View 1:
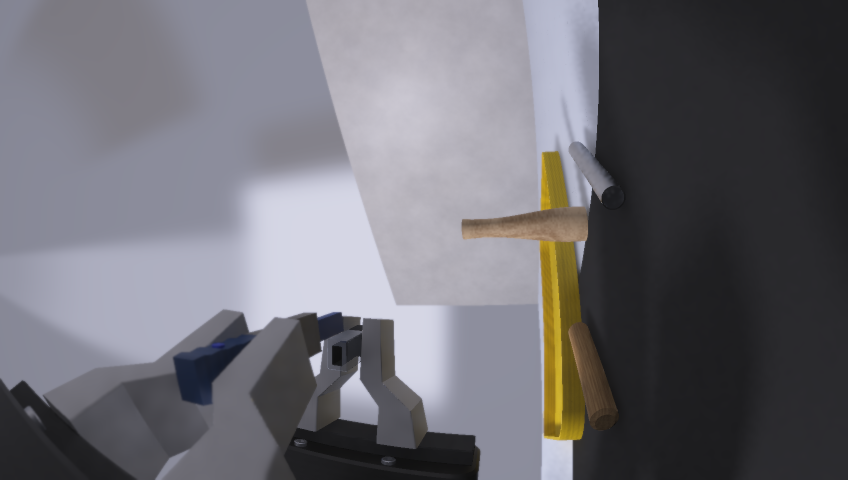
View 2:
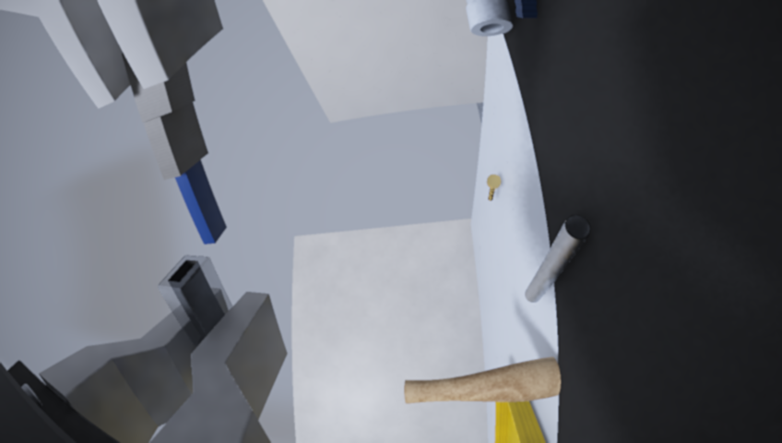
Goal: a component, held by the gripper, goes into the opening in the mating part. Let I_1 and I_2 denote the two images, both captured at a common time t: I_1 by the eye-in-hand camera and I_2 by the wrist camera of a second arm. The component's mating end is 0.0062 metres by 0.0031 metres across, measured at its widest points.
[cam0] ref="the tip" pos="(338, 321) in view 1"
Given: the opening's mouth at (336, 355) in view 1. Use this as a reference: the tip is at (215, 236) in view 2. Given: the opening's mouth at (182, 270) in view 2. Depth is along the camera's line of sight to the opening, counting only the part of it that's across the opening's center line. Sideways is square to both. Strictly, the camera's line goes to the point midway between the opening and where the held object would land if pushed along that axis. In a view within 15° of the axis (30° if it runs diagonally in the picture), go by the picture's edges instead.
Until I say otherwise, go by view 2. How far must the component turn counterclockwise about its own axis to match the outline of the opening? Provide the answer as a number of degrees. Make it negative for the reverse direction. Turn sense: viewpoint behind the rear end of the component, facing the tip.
-7
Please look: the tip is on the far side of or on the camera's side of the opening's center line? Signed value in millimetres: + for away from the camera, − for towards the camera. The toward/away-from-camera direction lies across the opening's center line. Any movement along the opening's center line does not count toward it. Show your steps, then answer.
View 2: tip at (215, 236), opening at (182, 270)
View 1: tip at (338, 321), opening at (336, 355)
Let g be the gap along the axis, d the offset away from view 2's camera, and s the offset to the right in view 2
s ≈ 9.5 mm
In view 2 it looks 3.2 mm out along the axis: 0.88 g + 0.47 d - 0.04 s = 3.2
In view 1 it looks -9.2 mm across the axis (down is positive): -0.97 d - 0.24 s = -9.2
Solving: g = 0.3 mm, d = 7.1 mm
Answer: 7.1
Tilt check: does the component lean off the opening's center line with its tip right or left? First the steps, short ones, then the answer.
Tip at (215, 236)
30 mm back along its center line: (166, 101)
If it were straight, that would be at (173, 98)
The difference has a component of 7.3 px left
At about 5.15 px/mm, that's 7.3 / 5.15 = 1.4 mm
Its rear end leans asin(1.4 / 30) = 3° that way, so its tip points right
Answer: Right
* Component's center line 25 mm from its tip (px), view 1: (296, 338)
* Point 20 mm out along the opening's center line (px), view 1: (307, 373)
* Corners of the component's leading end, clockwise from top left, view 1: (333, 311), (341, 311), (344, 330), (335, 330)
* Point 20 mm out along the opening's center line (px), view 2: (142, 175)
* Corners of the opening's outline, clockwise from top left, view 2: (186, 259), (198, 260), (179, 282), (167, 280)
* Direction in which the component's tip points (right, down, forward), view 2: [0.13, 0.84, 0.52]
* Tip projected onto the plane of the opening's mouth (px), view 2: (216, 237)
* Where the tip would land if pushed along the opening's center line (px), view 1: (339, 321)
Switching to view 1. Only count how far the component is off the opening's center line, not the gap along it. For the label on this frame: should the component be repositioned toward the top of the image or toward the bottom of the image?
Bottom
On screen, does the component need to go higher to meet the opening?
No
